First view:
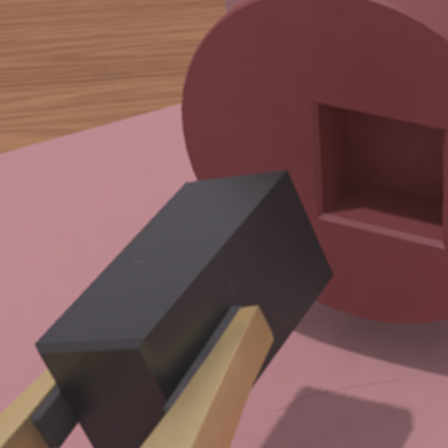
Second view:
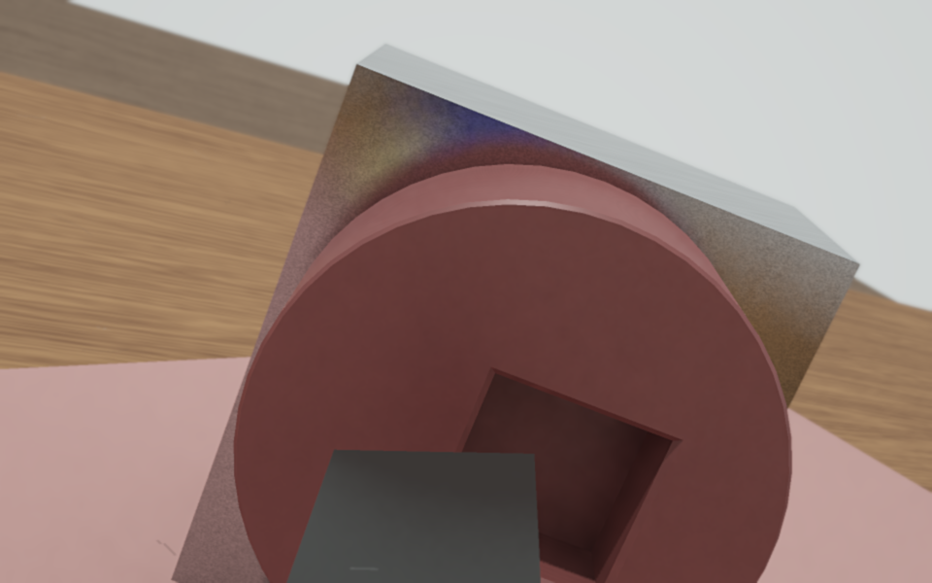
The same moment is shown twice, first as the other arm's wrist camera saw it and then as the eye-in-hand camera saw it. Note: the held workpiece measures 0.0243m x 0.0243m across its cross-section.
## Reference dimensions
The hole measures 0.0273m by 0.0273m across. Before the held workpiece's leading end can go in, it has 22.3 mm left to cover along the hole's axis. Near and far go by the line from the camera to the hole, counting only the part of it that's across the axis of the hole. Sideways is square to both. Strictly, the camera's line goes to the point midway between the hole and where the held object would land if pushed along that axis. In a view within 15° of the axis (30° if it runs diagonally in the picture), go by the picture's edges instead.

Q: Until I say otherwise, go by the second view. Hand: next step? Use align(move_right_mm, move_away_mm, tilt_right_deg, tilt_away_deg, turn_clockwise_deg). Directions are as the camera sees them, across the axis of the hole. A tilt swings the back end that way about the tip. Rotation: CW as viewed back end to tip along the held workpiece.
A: align(15.0, 4.0, 0, 0, 21)
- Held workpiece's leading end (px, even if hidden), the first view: (262, 225)
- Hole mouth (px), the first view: (379, 176)
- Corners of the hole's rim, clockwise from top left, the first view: (315, 105), (442, 132), (440, 244), (321, 215)
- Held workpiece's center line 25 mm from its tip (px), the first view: (200, 299)
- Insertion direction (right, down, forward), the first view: [0.37, -0.56, 0.74]
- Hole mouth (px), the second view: (547, 491)
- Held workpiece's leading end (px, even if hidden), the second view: (434, 537)
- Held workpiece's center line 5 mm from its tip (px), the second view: (431, 557)
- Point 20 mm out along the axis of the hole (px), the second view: (552, 561)
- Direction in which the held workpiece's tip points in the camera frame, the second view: [0.03, -0.27, 0.96]
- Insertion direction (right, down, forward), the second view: [0.03, -0.27, 0.96]
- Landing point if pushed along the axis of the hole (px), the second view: (444, 463)
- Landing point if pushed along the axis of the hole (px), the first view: (310, 166)
